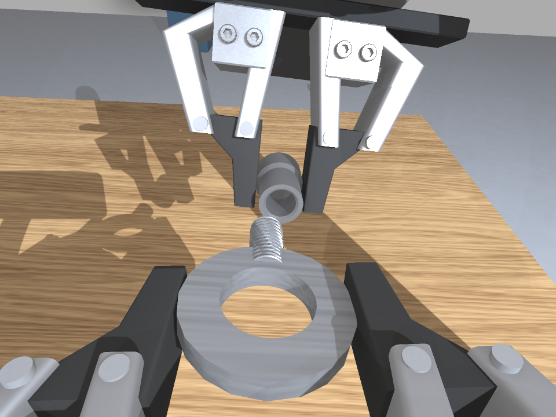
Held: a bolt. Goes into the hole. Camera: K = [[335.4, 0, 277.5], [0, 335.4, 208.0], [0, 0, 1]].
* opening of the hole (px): (281, 204)
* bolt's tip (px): (266, 229)
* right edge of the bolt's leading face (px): (281, 228)
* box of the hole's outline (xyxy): [265, 190, 296, 217]
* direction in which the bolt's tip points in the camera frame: [-0.04, -0.49, 0.87]

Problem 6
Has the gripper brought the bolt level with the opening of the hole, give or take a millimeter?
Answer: no
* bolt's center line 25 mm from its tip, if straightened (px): (266, 284)
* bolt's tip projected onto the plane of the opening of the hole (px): (266, 204)
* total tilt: 0°
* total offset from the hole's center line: 5.2 mm
